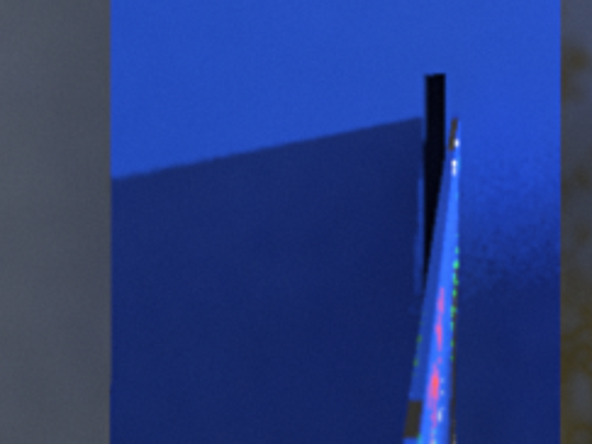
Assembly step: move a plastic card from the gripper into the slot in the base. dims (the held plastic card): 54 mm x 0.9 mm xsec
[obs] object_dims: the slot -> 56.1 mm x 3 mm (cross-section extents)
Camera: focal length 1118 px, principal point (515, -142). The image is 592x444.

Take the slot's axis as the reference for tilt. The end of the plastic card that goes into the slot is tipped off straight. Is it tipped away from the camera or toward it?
away

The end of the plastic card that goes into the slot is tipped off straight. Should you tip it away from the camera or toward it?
toward

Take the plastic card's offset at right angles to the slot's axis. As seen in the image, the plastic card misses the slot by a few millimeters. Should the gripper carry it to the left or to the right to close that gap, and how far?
To the left, 2 mm

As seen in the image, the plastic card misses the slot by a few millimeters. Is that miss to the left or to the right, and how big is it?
To the right, 2 mm

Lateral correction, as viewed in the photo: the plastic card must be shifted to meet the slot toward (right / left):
Left

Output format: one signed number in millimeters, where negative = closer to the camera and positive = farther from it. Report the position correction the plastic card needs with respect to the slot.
-4

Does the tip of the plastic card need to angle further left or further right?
Further left

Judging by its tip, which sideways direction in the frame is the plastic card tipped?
Right

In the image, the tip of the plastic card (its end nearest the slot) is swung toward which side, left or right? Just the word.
right
